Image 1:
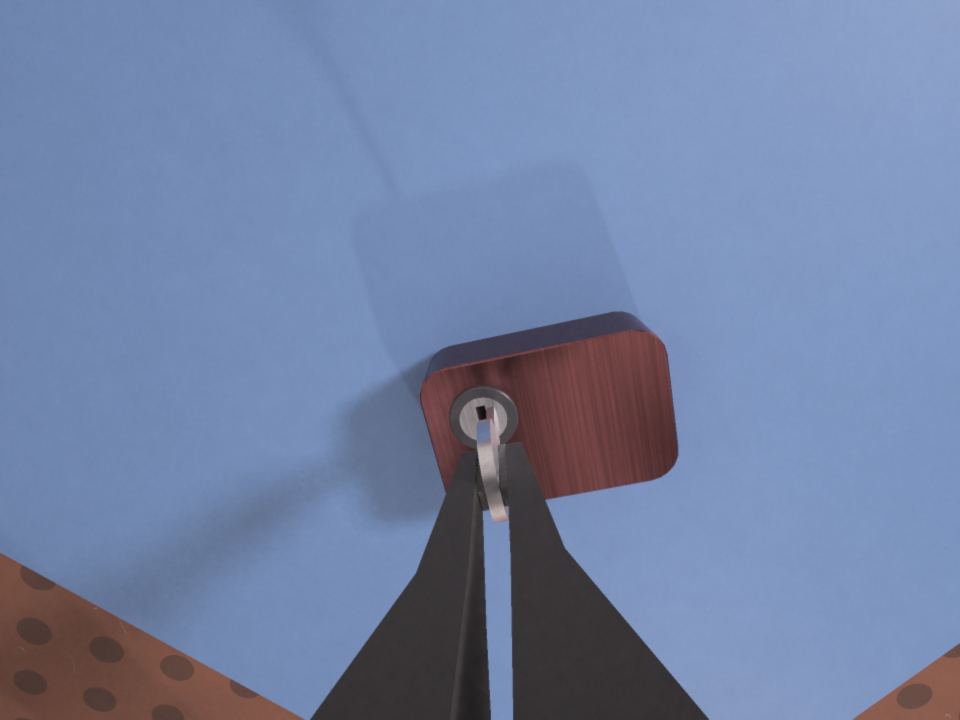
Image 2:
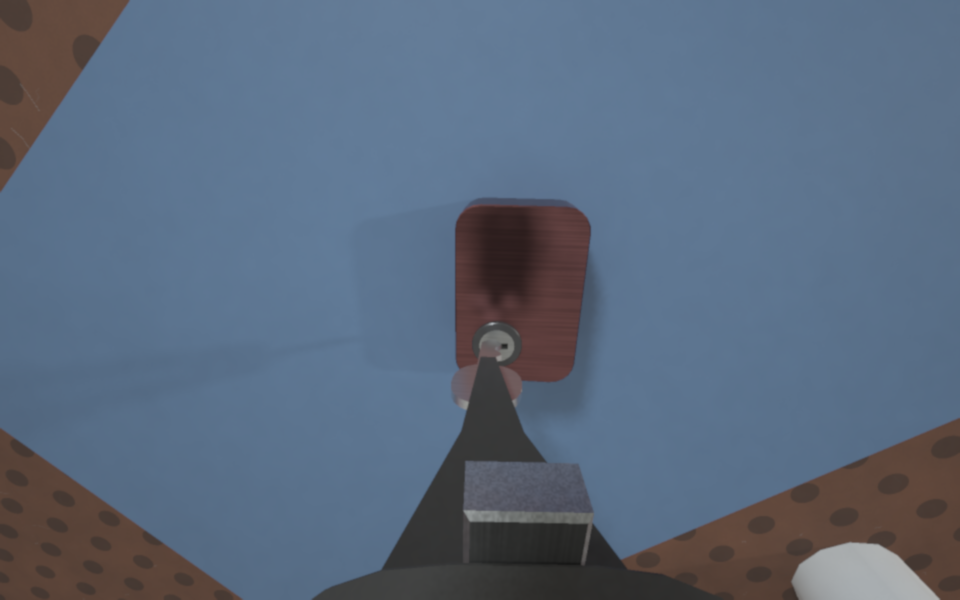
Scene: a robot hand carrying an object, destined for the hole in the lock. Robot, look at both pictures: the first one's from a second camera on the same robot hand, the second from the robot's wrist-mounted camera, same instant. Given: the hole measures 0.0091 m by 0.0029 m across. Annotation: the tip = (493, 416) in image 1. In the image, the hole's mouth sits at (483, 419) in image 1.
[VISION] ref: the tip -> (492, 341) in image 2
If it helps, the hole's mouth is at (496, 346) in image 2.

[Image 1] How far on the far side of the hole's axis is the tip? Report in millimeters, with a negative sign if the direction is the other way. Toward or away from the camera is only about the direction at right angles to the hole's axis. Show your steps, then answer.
Image 1: tip at (493, 416), hole at (483, 419)
Image 2: tip at (492, 341), hole at (496, 346)
Let g be the gap along the axis, d the offset away from image 1's camera, and s the offset to the right in image 1
s ≈ 3.0 mm
In image 1 it looks -1.0 mm out along the axis: 0.42 g + 0.91 d - 0.02 s = -1.0
In image 2 it looks -1.8 mm across the axis (right is positive): 0.98 d + 0.22 s = -1.8
Solving: g = 3.2 mm, d = -2.5 mm
=> -2.5

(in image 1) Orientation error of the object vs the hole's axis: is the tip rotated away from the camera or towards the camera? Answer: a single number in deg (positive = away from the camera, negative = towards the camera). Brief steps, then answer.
Tip at (493, 416)
30 mm back along its center line: (493, 465)
If it were straight, that would be at (494, 468)
The difference has a component of 3.4 px towards the camera
At about 3.67 px/mm, that's 3.4 / 3.67 = 0.9 mm
Its tail end leans asin(0.9 / 30) = 2° that way, so its tip points away from the camera
=> 2

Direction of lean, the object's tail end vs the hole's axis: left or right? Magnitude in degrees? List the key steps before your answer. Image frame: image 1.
Tip at (493, 416)
30 mm back along its center line: (493, 465)
If it were straight, that would be at (494, 468)
The difference has a component of 0.5 px left
At about 4.15 px/mm, that's 0.5 / 4.15 = 0.1 mm
Its tail end leans asin(0.1 / 30) = 0° that way
=> 0 deg
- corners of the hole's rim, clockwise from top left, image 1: (475, 406), (484, 405), (491, 432), (482, 433)
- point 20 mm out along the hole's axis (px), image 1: (482, 451)
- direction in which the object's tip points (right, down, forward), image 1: [0.02, -0.29, 0.96]
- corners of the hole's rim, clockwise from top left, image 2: (485, 342), (508, 343), (507, 349), (485, 348)
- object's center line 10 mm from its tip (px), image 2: (490, 353)
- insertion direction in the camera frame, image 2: [0.07, -0.37, 0.93]
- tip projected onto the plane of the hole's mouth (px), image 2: (492, 338)
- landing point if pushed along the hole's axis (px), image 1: (493, 412)

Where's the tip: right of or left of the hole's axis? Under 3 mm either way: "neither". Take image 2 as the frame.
neither
